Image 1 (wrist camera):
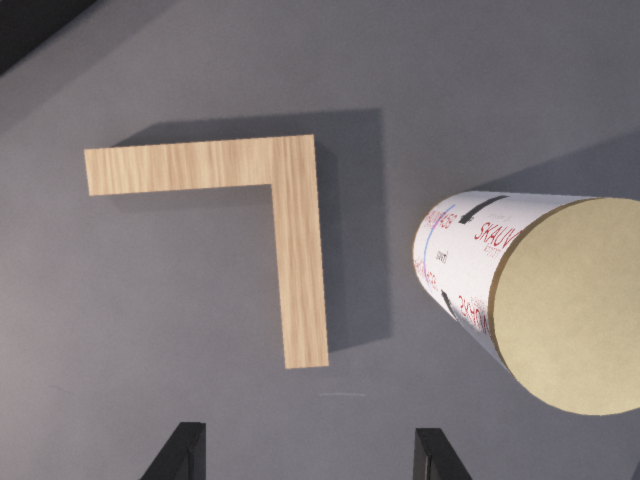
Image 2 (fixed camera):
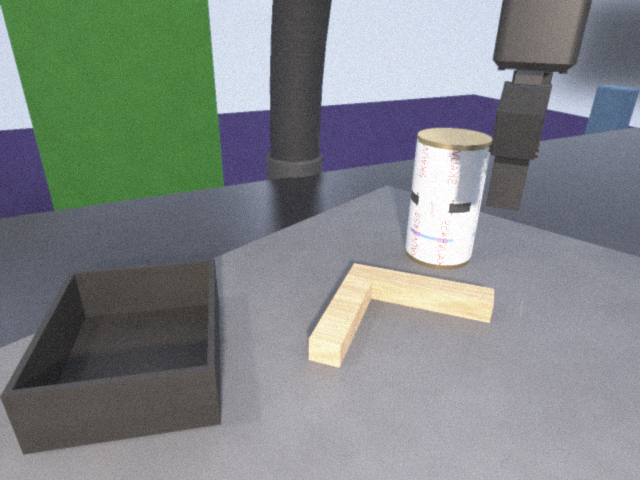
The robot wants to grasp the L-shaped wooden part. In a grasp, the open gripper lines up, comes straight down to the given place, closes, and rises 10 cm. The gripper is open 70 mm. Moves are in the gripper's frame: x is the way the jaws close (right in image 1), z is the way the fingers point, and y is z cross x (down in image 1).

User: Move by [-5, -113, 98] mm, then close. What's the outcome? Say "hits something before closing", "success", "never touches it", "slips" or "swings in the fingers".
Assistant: hits something before closing
